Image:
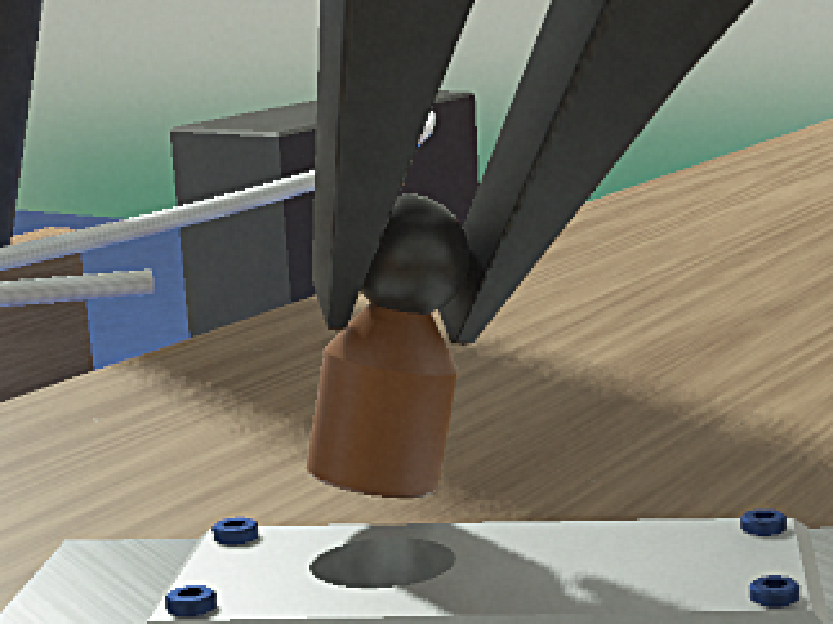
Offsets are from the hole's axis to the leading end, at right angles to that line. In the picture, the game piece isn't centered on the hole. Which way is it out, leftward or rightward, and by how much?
Leftward, 0.6 mm

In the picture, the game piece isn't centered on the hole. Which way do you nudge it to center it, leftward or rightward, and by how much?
Rightward, 0.6 mm

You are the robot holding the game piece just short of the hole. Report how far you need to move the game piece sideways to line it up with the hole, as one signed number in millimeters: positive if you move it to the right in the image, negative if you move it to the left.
+0.6 mm

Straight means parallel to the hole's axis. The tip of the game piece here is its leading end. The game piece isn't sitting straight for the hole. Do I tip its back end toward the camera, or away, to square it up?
Toward

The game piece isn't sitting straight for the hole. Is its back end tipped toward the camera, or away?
Away

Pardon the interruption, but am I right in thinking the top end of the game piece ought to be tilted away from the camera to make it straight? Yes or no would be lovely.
No

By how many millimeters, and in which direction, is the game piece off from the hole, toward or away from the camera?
13.2 mm away from the camera

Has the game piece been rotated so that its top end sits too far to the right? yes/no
yes

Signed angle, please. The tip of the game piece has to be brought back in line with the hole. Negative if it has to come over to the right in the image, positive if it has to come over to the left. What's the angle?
-13°
